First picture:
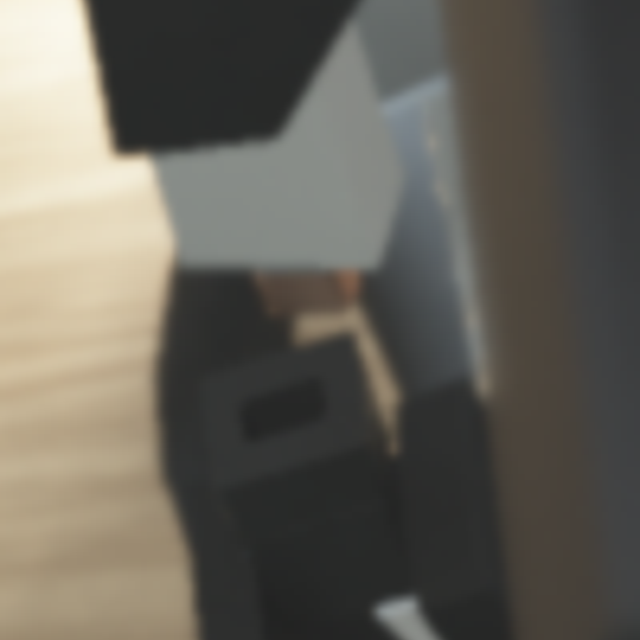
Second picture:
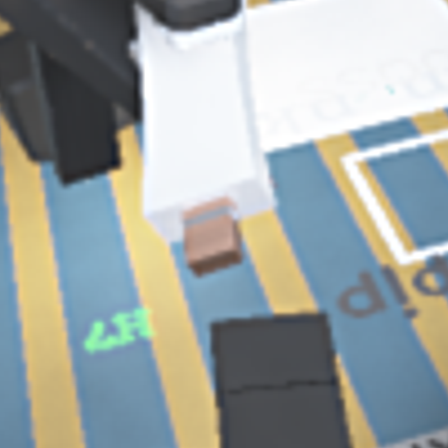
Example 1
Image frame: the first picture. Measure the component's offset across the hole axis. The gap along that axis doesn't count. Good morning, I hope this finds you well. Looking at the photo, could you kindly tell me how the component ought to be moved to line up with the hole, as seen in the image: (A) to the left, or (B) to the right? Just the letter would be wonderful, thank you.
A
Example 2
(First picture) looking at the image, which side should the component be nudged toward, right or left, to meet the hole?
left
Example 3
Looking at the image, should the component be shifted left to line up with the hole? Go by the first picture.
Yes
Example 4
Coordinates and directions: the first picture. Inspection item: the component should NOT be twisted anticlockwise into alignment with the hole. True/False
False
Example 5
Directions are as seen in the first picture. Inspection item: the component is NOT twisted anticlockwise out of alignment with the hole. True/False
True
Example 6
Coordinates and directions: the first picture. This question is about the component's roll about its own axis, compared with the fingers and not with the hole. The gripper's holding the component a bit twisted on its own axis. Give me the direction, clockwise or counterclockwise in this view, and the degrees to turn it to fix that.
Counterclockwise, 22°
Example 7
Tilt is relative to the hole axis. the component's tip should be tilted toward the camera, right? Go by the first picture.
no
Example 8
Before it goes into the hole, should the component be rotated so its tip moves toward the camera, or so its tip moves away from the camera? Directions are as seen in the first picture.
It should be rotated so its tip moves away from the camera.
